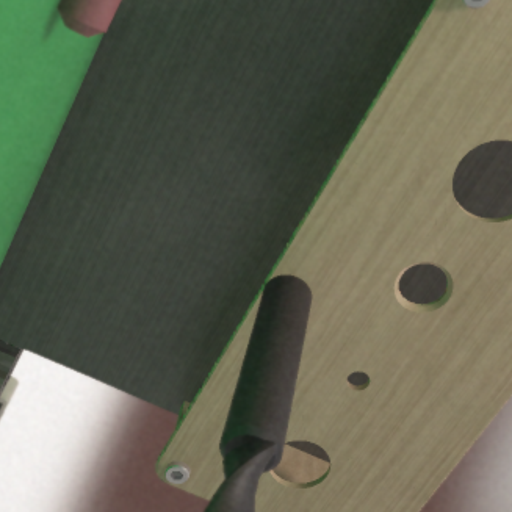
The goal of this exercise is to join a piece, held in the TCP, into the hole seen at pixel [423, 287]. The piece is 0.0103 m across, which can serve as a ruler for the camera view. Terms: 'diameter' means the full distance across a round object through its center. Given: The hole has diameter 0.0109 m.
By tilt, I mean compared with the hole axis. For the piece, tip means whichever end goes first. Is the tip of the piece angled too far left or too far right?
Too far right
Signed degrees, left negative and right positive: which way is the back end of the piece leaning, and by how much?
-6°
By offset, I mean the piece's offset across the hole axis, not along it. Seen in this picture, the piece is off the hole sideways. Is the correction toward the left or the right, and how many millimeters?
Toward the right, 29 mm
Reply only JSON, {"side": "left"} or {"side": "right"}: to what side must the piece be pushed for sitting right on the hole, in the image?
{"side": "right"}
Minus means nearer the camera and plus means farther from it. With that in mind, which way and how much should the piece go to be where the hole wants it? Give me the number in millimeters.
+6 mm
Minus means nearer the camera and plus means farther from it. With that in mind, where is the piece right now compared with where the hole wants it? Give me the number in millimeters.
-6 mm
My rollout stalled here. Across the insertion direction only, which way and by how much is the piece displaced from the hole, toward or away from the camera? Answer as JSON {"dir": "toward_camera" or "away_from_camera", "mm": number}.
{"dir": "toward_camera", "mm": 6}
